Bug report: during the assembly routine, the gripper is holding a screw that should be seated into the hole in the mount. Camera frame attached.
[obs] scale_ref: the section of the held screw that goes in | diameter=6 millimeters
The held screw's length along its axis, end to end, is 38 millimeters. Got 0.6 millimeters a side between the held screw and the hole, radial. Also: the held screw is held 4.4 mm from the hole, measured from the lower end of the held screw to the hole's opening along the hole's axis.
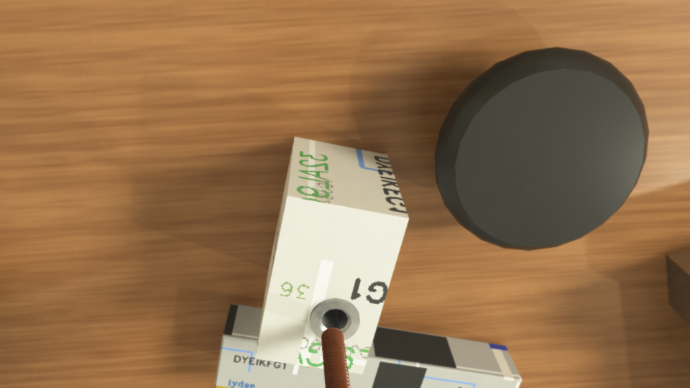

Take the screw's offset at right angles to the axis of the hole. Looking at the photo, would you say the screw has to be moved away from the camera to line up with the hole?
No

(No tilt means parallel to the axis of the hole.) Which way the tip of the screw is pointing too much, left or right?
It points too much to the left.

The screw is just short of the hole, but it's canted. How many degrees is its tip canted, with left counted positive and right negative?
+3°

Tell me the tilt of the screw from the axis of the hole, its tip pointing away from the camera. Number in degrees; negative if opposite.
-3
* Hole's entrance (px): (335, 321)
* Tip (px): (332, 335)
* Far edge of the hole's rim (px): (335, 332)
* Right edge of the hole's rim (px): (348, 321)
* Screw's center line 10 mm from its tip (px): (335, 362)
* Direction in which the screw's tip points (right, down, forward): [-0.09, -0.43, 0.90]
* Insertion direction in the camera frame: [-0.04, -0.40, 0.92]
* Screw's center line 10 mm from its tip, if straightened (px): (333, 361)
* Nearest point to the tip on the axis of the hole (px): (335, 332)
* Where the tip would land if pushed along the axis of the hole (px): (331, 325)
